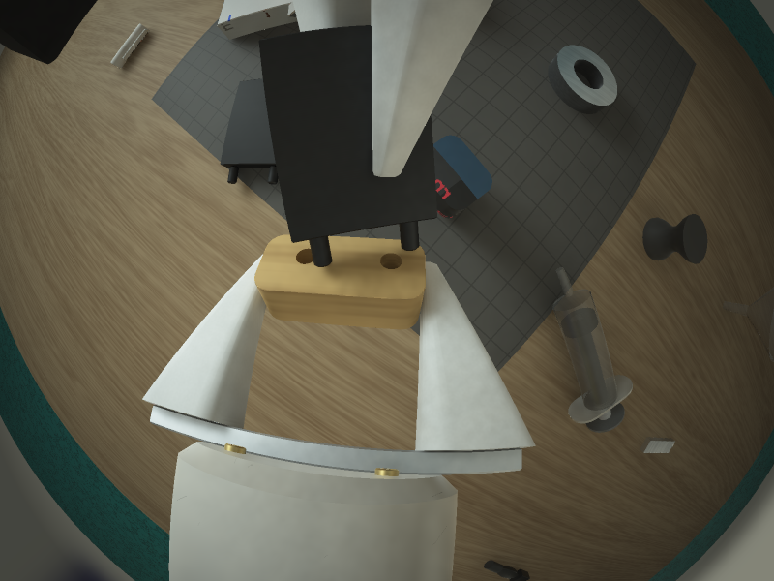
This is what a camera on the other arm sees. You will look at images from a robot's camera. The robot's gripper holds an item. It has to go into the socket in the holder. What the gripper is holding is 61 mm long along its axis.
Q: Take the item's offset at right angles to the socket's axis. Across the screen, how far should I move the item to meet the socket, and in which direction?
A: 6 mm to the left
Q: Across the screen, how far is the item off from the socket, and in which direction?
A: 6 mm to the right
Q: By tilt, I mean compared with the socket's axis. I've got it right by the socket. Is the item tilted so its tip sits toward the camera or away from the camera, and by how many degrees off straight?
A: Tip toward the camera, 24.3°
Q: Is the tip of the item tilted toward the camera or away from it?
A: toward
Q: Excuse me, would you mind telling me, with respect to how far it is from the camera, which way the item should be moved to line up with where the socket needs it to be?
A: Farther from the camera
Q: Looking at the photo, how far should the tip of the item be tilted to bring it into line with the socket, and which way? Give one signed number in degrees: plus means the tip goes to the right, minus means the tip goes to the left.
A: -4.5°
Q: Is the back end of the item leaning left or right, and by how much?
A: Left, 4.5°
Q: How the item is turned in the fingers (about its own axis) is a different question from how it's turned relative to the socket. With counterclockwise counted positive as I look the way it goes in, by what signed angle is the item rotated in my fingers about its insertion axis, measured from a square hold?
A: -24.0°
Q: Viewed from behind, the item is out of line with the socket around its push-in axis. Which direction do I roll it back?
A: Clockwise
